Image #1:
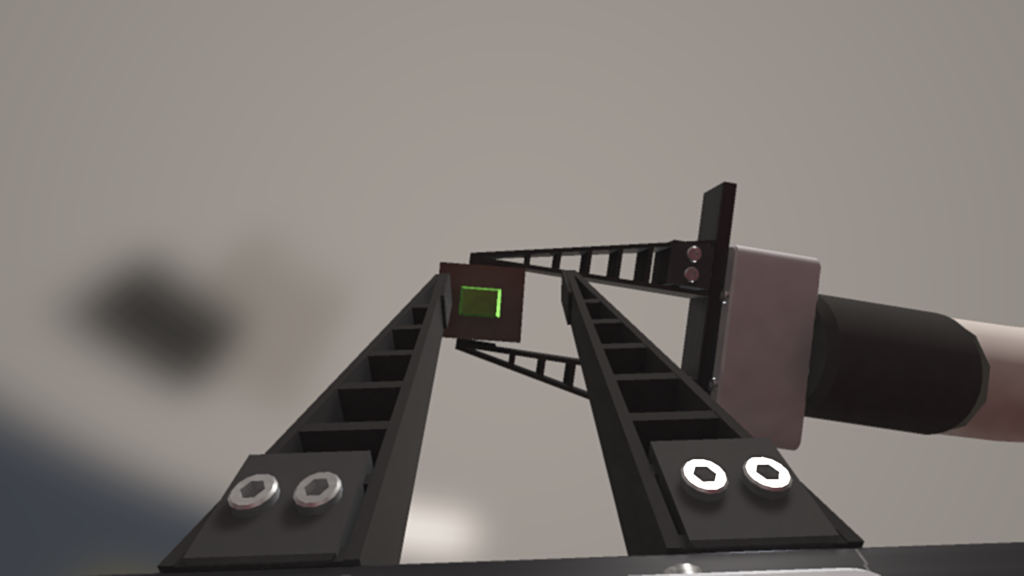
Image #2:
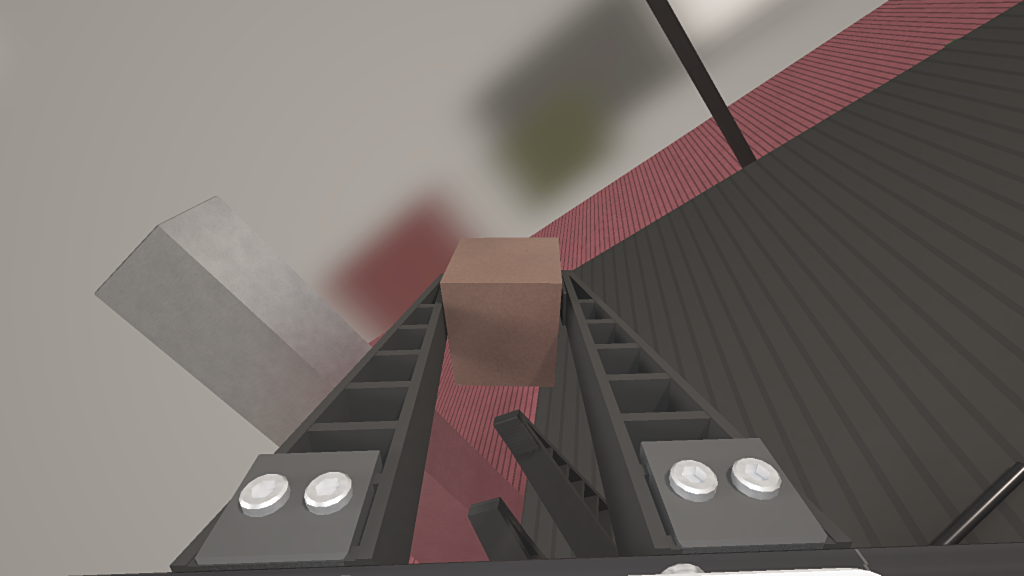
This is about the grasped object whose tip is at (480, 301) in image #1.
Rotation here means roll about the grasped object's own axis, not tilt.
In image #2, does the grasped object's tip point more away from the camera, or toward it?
Away
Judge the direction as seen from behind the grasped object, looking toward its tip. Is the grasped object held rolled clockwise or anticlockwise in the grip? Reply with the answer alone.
Clockwise
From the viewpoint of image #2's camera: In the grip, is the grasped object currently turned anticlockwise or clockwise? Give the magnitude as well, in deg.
5 deg clockwise
